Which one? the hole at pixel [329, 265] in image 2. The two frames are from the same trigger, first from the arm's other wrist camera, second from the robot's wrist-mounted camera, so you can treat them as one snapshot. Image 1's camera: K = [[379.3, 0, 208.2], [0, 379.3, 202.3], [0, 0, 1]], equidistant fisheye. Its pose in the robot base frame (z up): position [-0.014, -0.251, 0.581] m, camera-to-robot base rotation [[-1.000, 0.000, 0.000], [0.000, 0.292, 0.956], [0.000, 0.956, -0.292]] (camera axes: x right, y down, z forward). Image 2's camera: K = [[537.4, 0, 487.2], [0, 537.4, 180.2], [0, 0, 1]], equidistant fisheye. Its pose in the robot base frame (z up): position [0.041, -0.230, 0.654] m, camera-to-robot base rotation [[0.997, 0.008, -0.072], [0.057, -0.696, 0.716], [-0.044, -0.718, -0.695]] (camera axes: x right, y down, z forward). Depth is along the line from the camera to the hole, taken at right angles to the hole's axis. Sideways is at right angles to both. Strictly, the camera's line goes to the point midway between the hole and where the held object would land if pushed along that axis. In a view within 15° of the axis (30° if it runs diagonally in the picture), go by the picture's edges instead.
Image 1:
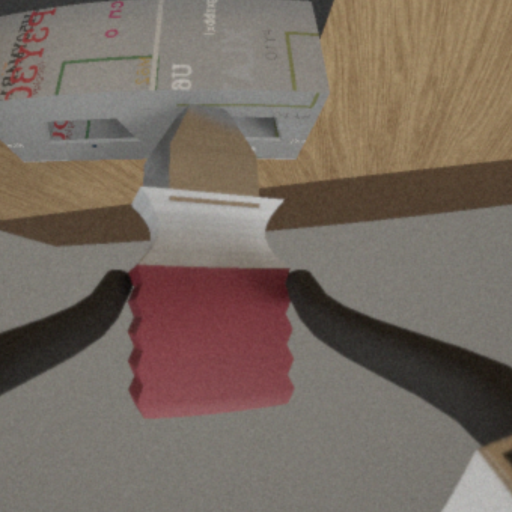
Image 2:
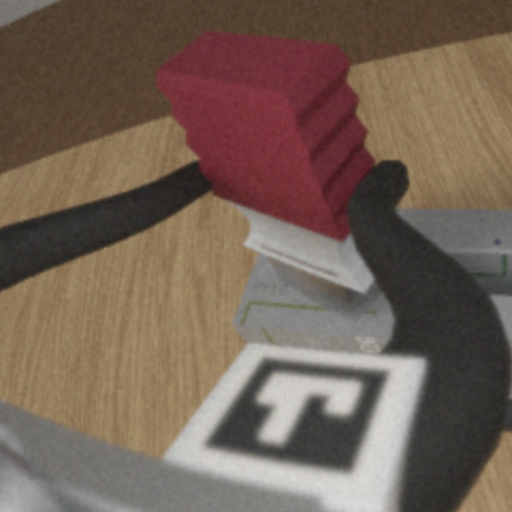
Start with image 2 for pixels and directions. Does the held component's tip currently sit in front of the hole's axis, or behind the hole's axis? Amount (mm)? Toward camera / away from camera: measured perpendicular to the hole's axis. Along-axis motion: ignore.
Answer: in front, 20.1 mm
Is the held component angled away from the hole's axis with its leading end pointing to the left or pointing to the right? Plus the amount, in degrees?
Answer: right, 1°
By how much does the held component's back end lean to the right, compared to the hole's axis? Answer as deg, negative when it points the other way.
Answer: -1
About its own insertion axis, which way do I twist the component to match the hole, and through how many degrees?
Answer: Counterclockwise, through 19 degrees.
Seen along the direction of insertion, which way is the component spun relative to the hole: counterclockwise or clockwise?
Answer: It's spun clockwise.
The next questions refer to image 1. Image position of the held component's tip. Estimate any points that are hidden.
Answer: (205, 111)
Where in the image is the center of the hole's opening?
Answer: (234, 129)
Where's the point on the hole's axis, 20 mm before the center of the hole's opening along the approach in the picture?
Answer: (236, 180)
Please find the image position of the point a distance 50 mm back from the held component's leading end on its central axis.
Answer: (208, 270)
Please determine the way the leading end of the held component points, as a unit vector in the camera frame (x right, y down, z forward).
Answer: [-0.02, -0.95, 0.30]
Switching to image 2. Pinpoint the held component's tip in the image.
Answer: (345, 306)
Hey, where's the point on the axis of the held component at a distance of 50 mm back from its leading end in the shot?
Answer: (292, 192)
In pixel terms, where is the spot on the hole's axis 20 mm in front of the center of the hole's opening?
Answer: (312, 226)
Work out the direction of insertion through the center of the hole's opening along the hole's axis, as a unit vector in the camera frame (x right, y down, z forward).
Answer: [0.04, 0.72, 0.69]
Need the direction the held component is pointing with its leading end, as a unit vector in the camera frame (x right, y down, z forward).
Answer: [0.06, 0.71, 0.70]
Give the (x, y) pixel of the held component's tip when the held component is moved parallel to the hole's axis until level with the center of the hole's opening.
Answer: (348, 311)
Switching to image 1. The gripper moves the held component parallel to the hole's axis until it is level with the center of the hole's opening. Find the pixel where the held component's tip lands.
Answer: (205, 104)
